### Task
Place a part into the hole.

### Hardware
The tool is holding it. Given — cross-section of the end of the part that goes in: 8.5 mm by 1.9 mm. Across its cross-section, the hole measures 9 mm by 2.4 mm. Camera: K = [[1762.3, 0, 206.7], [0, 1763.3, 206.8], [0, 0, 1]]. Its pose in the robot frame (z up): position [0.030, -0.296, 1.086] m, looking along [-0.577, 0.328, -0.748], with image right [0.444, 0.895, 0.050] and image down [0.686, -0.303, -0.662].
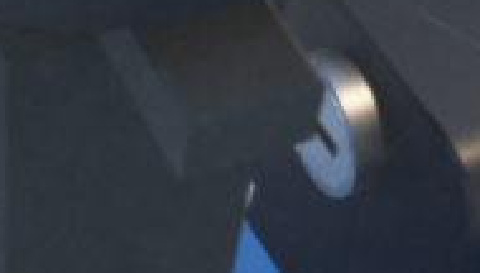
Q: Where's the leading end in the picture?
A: x=247, y=182
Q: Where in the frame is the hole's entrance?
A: x=318, y=127
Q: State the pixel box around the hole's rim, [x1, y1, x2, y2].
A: [299, 94, 338, 160]
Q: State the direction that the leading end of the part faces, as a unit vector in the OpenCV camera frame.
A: [0.86, -0.35, 0.37]
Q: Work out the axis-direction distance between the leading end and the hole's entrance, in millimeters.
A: 11.1
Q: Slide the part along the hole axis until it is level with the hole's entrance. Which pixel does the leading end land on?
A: x=333, y=153
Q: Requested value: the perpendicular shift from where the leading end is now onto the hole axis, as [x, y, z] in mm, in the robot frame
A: [-3.8, 0.0, 0.8]
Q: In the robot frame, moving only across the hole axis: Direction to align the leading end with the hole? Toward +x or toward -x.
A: -x
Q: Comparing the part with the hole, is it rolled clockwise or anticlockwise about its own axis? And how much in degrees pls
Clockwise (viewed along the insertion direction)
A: 3 deg clockwise
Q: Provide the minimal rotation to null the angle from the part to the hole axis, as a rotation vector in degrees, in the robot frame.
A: [0, 0, -4]
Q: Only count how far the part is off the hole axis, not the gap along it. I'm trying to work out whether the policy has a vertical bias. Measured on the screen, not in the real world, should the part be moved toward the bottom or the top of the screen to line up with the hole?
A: Top
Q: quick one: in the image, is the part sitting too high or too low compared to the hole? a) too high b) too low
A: b
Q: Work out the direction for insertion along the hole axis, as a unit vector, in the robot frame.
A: [0.00, 1.00, 0.00]
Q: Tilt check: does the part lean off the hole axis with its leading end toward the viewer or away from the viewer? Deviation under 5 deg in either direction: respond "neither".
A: neither
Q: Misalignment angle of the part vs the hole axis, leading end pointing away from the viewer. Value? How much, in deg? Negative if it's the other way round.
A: 3
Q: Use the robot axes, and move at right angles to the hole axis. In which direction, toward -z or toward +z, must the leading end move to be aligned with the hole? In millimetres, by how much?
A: 0.8 mm +z
